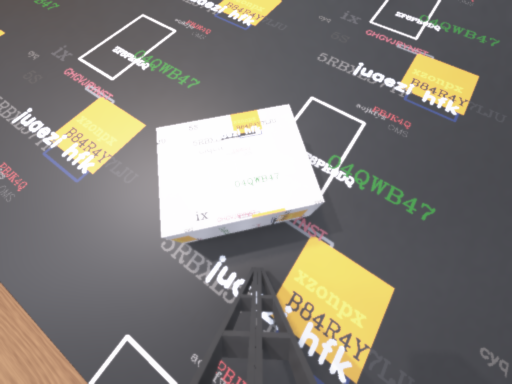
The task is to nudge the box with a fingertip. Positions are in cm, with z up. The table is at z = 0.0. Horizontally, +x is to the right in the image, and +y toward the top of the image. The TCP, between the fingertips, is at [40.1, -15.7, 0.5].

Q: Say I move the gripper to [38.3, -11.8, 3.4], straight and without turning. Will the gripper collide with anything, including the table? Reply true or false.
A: true

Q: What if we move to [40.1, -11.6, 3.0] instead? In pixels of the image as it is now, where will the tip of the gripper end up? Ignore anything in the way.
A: [257, 203]

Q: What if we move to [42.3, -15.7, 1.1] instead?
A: [290, 271]
